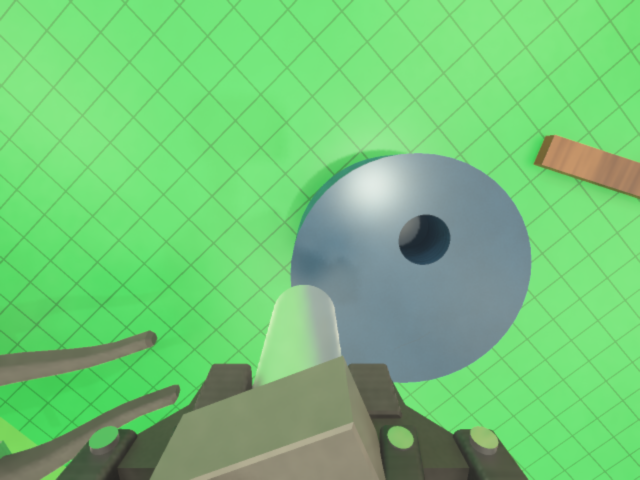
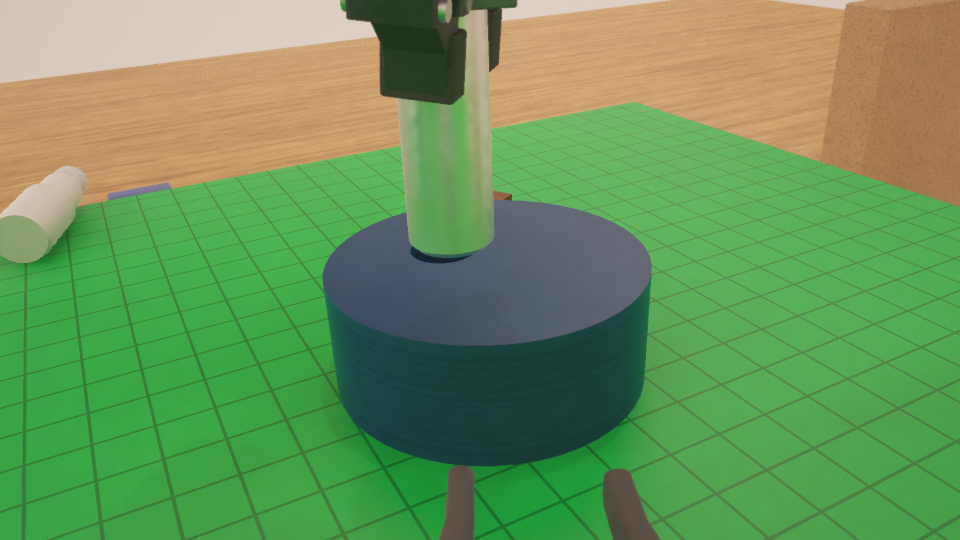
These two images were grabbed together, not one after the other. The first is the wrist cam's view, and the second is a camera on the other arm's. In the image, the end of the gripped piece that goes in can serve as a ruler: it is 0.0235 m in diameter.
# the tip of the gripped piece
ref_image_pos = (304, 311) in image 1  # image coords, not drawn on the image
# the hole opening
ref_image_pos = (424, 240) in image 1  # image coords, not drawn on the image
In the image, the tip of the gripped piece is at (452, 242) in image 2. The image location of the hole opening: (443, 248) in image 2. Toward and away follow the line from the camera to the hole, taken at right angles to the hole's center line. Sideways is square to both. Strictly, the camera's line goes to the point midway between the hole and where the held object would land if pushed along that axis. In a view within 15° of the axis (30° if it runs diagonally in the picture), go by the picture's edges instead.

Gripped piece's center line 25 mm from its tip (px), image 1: (302, 347)
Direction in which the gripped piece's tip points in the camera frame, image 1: [0.00, -0.20, 0.98]
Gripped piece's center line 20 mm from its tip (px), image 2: (448, 173)
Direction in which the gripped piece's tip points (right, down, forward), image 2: [0.04, 0.89, 0.44]
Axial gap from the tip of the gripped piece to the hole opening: 29 mm
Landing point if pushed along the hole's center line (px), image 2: (457, 332)
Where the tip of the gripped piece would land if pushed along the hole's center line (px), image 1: (306, 284)

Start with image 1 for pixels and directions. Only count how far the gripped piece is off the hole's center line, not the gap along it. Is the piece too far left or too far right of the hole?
left

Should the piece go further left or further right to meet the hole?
right

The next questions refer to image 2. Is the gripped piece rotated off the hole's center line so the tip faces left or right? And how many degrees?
0 degrees
